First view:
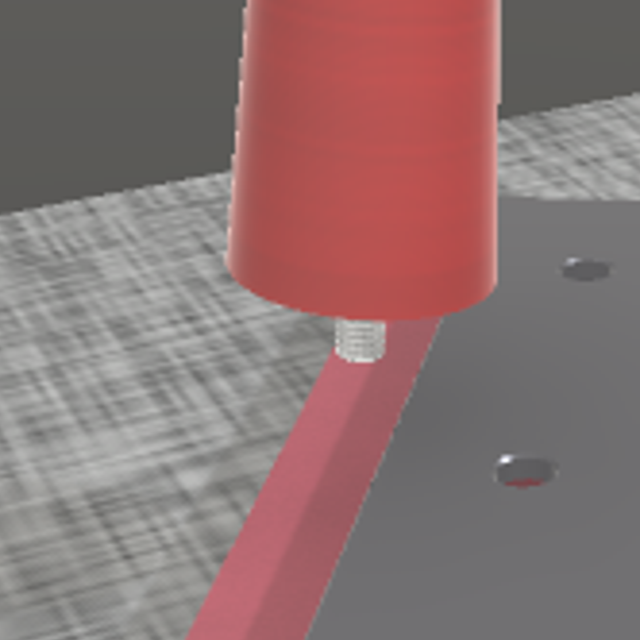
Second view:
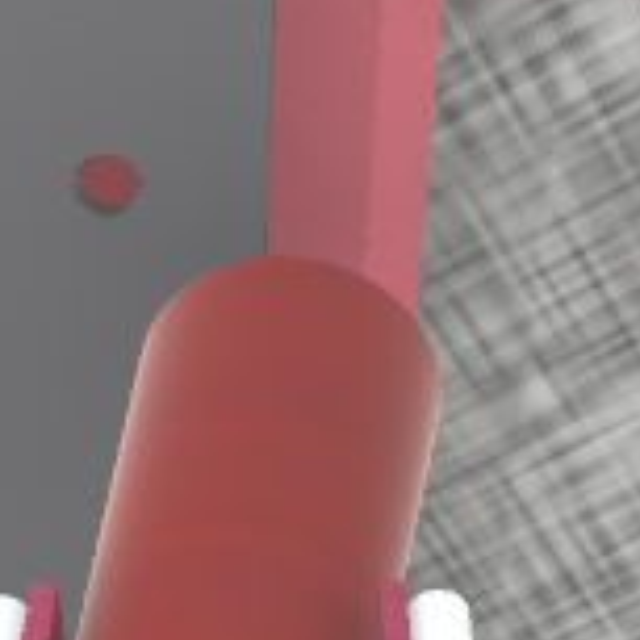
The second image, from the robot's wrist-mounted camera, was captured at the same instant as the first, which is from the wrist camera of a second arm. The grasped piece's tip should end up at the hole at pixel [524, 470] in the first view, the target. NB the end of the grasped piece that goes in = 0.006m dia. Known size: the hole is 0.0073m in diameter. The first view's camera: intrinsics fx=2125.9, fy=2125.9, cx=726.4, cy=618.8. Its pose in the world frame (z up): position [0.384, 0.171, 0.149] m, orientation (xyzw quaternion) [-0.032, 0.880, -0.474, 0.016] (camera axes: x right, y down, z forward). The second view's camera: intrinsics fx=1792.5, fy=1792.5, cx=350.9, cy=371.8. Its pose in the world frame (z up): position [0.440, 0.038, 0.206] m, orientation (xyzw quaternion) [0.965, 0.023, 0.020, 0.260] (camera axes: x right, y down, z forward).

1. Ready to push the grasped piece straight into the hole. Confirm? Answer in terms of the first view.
No. Tilt the grasped piece's rear end 7 deg left, pivoting on its leading end. Move the grasped piece 18.3 mm right and 17.3 mm to the near side. Then slide it straight in.
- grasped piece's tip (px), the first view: (359, 353)
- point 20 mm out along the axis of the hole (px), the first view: (516, 314)
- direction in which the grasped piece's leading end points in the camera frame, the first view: [-0.12, 0.85, 0.51]
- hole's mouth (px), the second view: (108, 186)
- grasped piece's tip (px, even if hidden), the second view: (302, 332)
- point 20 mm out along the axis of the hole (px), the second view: (90, 270)
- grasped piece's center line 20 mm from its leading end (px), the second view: (279, 437)
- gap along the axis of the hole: 8.0 mm
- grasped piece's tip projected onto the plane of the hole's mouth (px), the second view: (302, 298)
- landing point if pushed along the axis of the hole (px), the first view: (365, 411)
